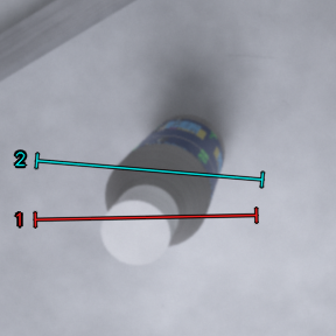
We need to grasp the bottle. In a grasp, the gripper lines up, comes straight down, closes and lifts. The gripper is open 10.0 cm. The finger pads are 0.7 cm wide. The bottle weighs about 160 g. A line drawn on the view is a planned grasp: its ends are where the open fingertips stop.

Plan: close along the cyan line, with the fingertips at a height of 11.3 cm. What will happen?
It slips out as the fingers close.
